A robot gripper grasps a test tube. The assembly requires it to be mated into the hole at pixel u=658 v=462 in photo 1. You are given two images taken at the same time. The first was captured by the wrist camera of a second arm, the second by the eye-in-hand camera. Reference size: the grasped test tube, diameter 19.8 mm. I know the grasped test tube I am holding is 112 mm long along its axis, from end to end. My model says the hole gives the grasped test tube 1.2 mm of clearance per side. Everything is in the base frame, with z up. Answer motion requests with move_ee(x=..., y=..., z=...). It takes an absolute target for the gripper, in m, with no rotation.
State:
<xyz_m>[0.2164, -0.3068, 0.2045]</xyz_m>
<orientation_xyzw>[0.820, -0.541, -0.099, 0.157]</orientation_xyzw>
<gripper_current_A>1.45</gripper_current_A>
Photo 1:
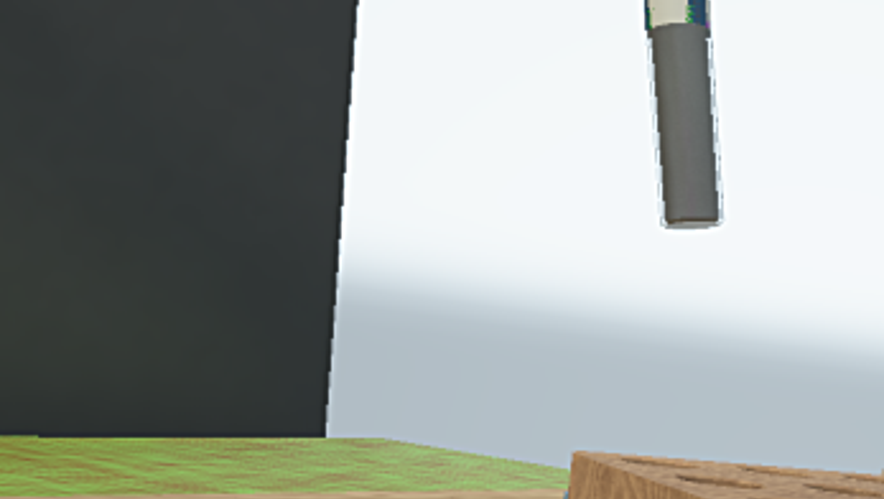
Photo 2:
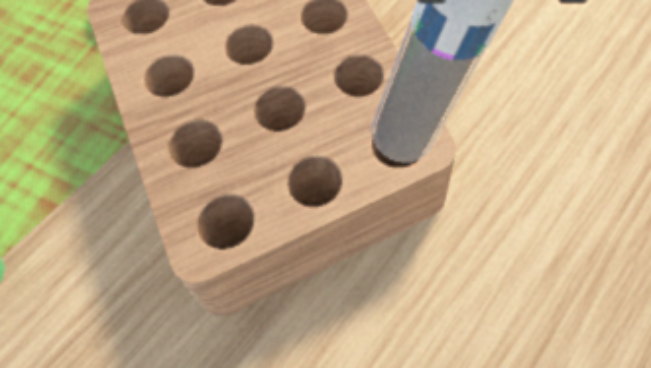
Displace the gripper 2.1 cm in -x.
move_ee(x=0.1954, y=-0.3068, z=0.2045)
